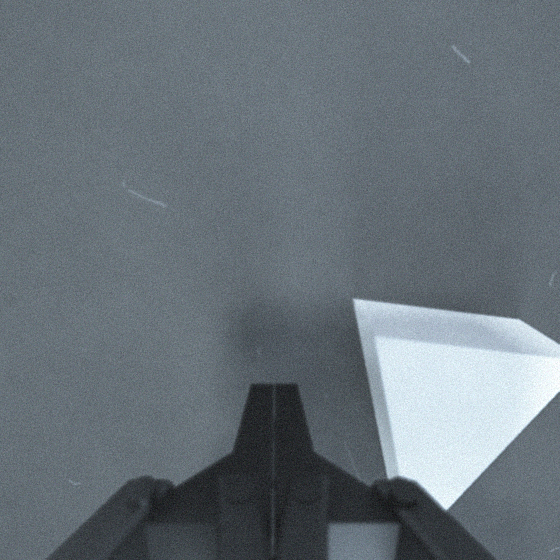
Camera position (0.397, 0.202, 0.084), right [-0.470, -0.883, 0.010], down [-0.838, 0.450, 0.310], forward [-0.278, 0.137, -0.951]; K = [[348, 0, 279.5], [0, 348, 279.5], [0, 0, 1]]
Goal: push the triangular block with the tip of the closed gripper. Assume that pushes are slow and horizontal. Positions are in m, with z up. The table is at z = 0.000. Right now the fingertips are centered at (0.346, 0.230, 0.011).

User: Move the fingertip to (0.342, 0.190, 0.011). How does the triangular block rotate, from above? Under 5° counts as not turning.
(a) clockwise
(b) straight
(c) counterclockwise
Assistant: a

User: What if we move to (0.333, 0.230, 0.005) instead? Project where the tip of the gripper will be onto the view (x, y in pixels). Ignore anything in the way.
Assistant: (295, 430)

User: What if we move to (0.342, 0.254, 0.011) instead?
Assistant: (203, 458)
